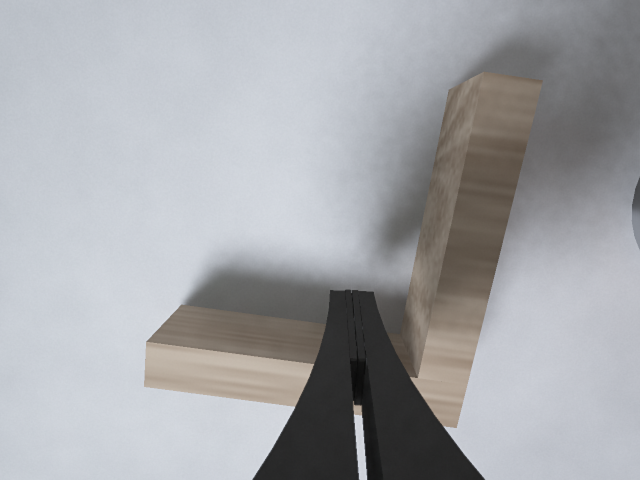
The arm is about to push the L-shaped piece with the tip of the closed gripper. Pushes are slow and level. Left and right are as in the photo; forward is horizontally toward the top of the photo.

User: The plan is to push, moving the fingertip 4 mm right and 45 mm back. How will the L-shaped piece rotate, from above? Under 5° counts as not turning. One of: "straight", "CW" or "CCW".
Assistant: CCW

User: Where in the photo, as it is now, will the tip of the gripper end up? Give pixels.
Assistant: [359, 425]

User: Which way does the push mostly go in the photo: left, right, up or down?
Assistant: down

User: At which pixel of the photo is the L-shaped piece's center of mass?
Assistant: [375, 302]

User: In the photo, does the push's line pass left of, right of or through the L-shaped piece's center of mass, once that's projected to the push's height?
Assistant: Left of it

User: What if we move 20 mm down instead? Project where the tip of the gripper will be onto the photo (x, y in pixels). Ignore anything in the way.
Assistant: [346, 289]

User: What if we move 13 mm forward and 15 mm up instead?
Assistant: [353, 288]

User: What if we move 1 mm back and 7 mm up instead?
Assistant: [351, 322]

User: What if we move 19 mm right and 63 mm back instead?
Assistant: [396, 467]
